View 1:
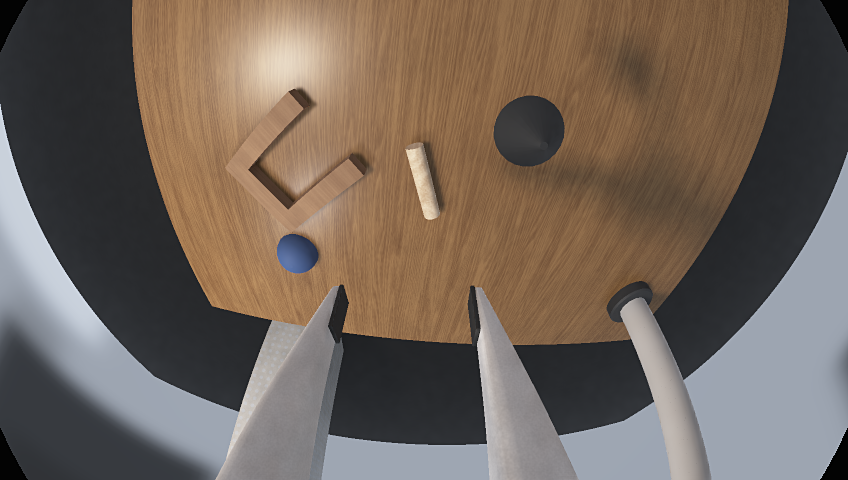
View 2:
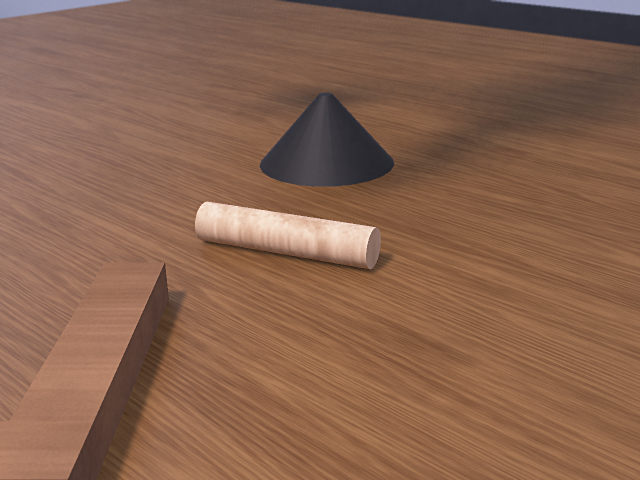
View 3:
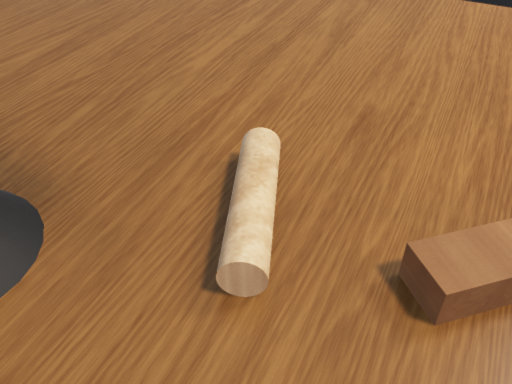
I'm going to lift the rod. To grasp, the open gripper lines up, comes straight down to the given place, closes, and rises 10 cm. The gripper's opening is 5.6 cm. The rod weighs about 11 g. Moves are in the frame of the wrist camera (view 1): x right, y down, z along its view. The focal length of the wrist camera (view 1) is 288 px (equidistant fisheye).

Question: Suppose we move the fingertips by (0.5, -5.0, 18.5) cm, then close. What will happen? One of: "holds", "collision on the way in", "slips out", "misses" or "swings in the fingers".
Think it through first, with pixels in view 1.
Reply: Open fingertips: (396, 216) and (447, 216)
Their height above the table: 0.3 cm
Way in: clear.
The fingers overlap it by 1.4 cm from their tips.
They meet a corner or a slope.
That's too steep for friction to hold.
Answer: slips out

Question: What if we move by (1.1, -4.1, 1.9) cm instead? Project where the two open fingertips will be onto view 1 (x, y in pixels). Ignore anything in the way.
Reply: (376, 209) and (485, 209)

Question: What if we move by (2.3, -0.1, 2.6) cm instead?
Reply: (399, 284) and (502, 283)

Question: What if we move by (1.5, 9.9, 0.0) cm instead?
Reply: (387, 459) and (486, 458)

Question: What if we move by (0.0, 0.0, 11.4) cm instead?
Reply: (381, 269) and (447, 269)
